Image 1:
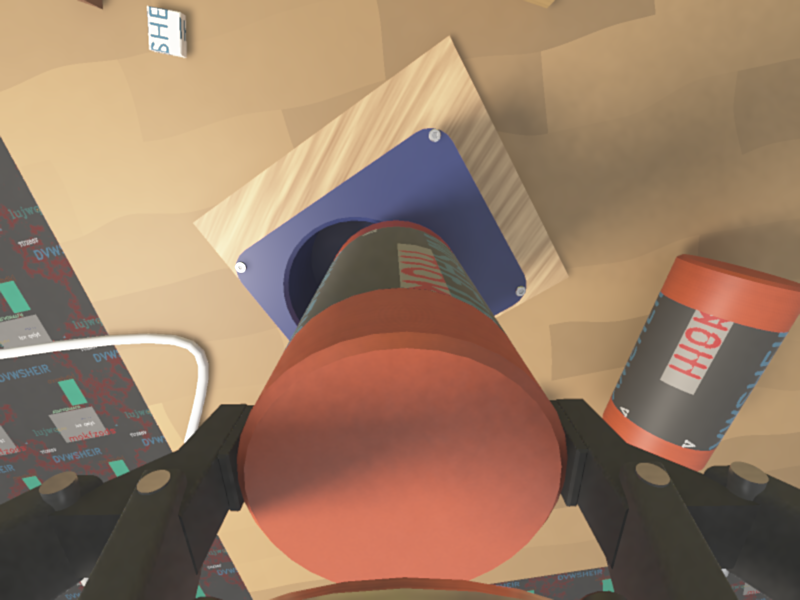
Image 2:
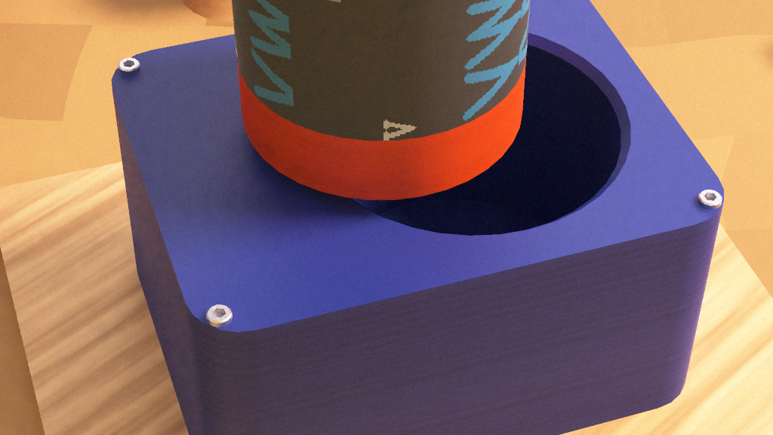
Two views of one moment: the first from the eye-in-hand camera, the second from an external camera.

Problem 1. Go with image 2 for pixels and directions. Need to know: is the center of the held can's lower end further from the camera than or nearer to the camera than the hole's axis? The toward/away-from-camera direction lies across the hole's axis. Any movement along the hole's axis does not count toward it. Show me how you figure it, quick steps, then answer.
Image 2: leading end at [382, 111], hole at [466, 121]
Image 1: leading end at [395, 285], hole at [358, 292]
Let g be the gap along the axis, d the offset away from image 2's camera, and s the offset to the right in image 2
s ≈ -19.4 mm
In image 2 it looks 1.1 mm out along the axis: 0.76 g + 0.64 d + 0.02 s = 1.1
In image 1 it looks -8.6 mm out along the axis: 0.34 g + 0.82 d + 0.45 s = -8.6
Solving: g = 2.8 mm, d = -1.0 mm
So: Nearer
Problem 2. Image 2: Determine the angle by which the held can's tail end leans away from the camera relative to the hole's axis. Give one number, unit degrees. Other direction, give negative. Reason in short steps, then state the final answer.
Leading end at [382, 111]
20 mm back along its center line: [381, 41]
If it were straight, that would be at [383, 41]
The difference has a component of 0.1 px further from the camera
At about 2.79 px/mm, that's 0.1 / 2.79 = 0.0 mm
Its tail end leans asin(0.0 / 20) = 0° that way
So: 0
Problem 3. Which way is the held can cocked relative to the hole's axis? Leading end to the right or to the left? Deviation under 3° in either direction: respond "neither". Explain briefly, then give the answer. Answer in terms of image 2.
Leading end at [382, 111]
20 mm back along its center line: [381, 41]
If it were straight, that would be at [383, 41]
The difference has a component of 1.5 px to the left
At about 4.56 px/mm, that's 1.5 / 4.56 = 0.3 mm
Its tail end leans asin(0.3 / 20) = 1° that way, so its leading end points to the right
So: neither
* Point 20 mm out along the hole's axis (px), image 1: [354, 307]
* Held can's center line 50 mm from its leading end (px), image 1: [397, 327]
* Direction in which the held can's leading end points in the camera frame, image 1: [-0.02, -0.36, 0.93]
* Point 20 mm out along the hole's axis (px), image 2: [470, 51]
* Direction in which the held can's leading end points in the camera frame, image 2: [0.01, 0.73, 0.69]
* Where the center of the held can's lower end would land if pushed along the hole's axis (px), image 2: [382, 120]
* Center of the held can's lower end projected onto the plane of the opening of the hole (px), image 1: [395, 283]
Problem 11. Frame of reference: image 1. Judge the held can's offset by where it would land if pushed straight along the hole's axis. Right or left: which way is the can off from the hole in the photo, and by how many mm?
Right, 17.8 mm
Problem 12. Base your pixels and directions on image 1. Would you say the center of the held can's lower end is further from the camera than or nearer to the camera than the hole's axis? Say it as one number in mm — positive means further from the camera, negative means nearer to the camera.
-7.8
